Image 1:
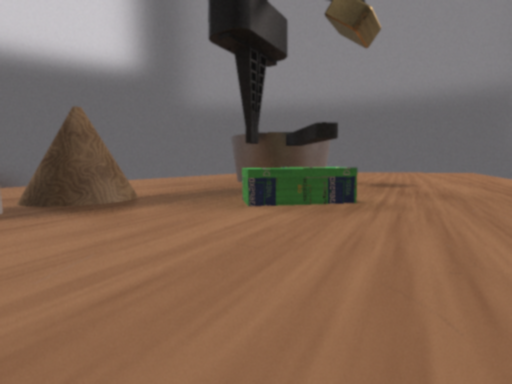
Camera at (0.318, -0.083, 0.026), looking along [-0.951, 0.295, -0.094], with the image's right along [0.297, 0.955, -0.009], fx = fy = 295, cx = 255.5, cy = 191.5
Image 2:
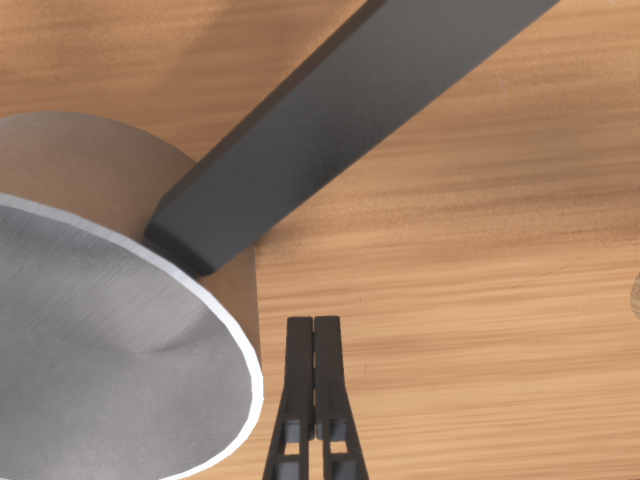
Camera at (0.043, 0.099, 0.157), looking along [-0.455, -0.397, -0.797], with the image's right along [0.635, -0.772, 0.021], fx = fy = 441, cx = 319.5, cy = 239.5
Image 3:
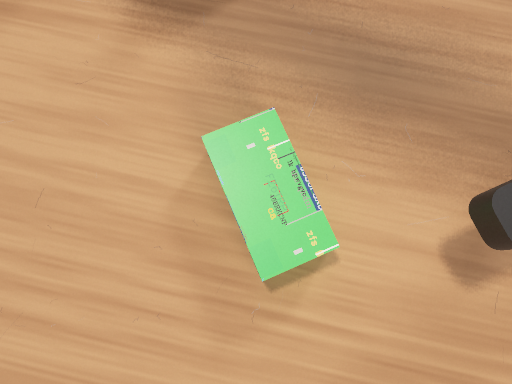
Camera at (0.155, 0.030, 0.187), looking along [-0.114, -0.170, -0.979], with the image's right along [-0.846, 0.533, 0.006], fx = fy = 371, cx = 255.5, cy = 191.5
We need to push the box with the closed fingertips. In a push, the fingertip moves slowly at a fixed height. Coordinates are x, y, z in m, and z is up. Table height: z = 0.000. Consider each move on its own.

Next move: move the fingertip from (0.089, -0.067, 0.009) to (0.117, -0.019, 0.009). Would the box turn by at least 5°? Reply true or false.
false

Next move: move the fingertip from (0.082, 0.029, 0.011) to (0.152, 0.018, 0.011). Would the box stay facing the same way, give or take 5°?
No
